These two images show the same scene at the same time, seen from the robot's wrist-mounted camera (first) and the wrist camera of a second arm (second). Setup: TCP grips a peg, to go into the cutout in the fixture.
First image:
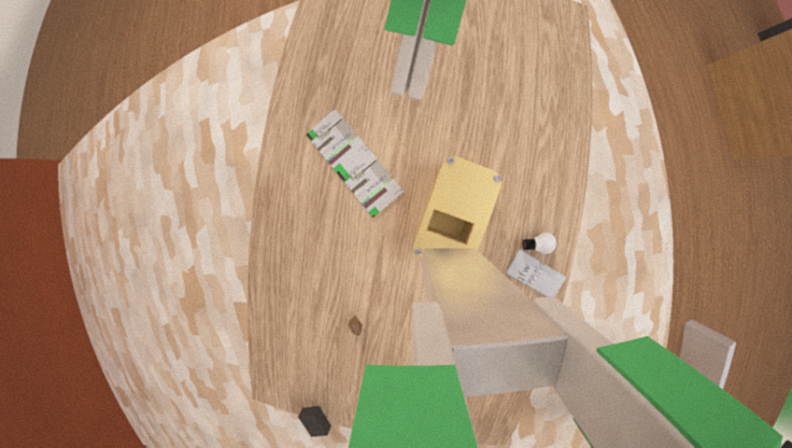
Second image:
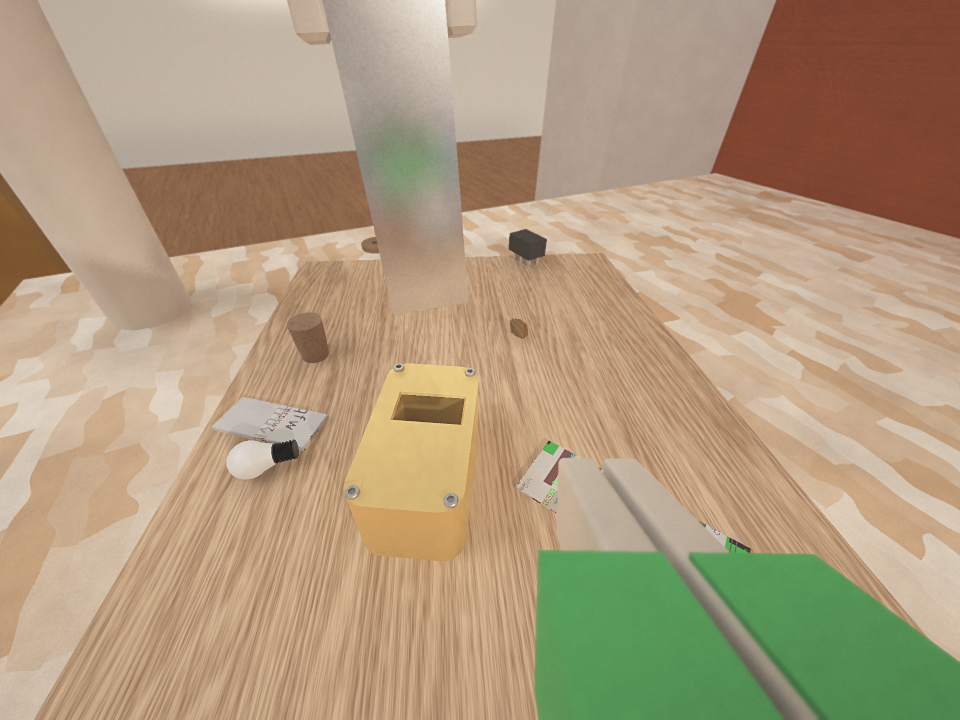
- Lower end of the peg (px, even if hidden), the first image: (448, 261)
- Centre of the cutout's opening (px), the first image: (450, 226)
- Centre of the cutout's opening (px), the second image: (429, 407)
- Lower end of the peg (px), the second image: (428, 300)
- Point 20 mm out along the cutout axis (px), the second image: (427, 380)
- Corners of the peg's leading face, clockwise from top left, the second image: (392, 298), (459, 287), (466, 302), (395, 315)
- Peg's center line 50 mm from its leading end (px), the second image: (412, 190)
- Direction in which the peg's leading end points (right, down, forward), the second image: [0.05, 0.78, 0.62]
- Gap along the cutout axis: 54.6 mm
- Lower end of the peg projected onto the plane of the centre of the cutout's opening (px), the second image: (435, 382)
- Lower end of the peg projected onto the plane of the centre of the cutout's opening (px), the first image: (442, 248)

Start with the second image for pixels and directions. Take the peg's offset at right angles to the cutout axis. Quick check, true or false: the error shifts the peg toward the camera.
False

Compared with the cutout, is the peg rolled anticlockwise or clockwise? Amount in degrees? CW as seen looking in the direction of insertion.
Anticlockwise, 19°

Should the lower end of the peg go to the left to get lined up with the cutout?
Yes

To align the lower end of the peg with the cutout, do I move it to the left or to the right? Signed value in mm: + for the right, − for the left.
-4.5

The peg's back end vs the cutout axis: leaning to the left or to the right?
Left

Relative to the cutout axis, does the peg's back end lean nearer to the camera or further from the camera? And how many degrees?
Further, 2°
